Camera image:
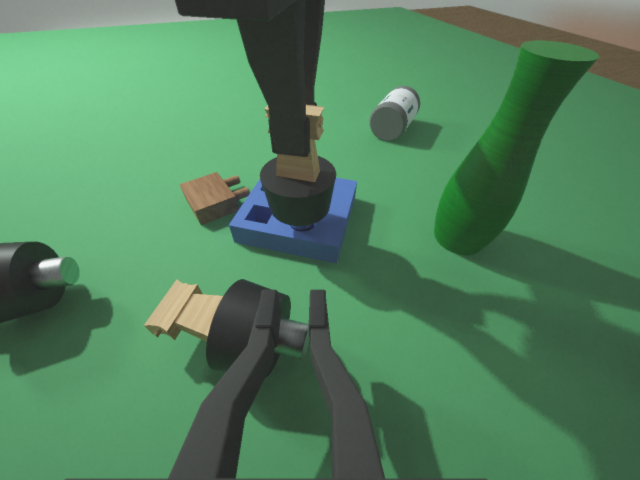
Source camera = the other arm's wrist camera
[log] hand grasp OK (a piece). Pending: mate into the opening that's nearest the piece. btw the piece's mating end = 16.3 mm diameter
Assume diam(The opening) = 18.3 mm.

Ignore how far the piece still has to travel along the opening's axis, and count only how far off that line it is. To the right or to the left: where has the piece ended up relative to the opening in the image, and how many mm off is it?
To the left, 1.2 mm
